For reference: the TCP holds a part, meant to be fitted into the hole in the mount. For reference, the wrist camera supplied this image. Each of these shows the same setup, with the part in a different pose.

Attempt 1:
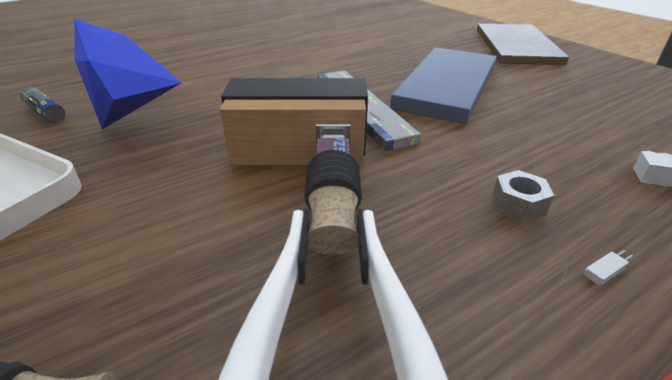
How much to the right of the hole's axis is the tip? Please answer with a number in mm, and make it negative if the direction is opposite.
0
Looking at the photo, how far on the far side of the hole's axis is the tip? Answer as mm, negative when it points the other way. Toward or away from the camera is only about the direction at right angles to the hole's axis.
0
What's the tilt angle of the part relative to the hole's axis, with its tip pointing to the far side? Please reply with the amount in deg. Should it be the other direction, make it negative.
0.0
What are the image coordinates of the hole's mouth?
[333, 137]

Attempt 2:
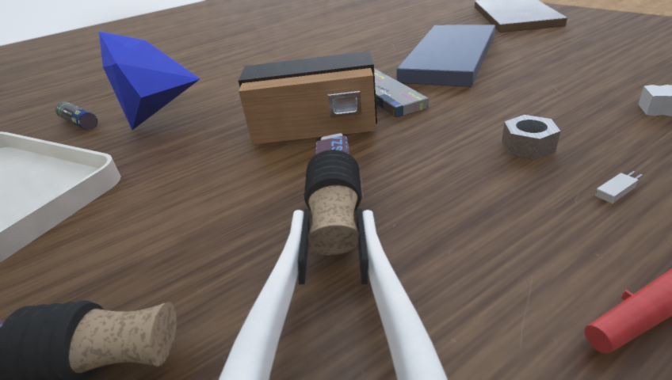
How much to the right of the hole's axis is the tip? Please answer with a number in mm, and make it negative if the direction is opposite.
-9
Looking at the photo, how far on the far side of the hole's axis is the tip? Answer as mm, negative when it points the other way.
8
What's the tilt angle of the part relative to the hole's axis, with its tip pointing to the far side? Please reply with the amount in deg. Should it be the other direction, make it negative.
-1.4
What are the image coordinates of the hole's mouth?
[345, 104]

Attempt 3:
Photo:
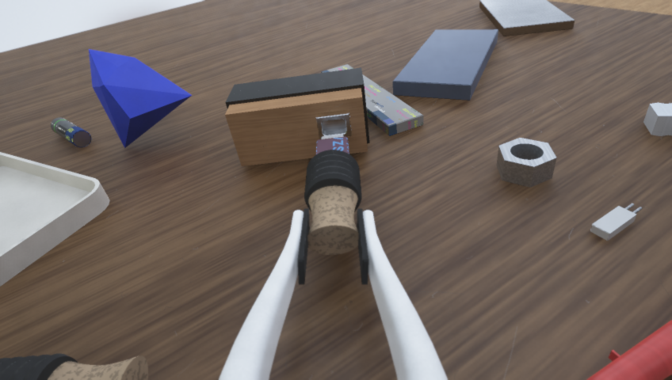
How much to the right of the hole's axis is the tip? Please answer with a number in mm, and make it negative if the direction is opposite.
-1
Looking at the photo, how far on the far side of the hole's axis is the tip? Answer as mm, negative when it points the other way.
0
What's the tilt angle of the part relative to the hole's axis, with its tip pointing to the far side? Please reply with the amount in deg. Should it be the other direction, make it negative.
0.0
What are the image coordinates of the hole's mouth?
[334, 127]

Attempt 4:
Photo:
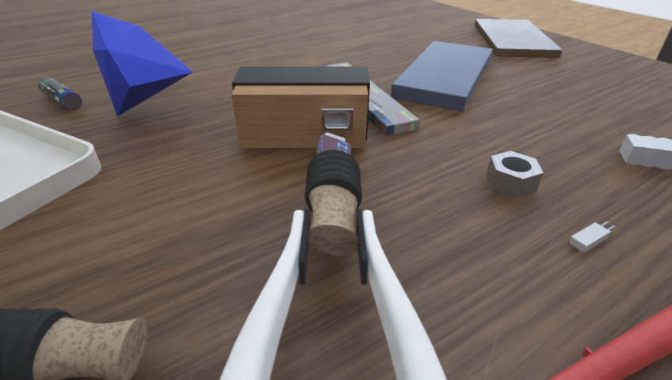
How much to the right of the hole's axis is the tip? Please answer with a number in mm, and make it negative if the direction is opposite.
-2
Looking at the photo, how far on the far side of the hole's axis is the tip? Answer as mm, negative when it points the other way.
0
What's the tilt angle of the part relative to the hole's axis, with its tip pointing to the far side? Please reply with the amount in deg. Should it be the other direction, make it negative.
0.0
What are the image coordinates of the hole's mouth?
[337, 120]
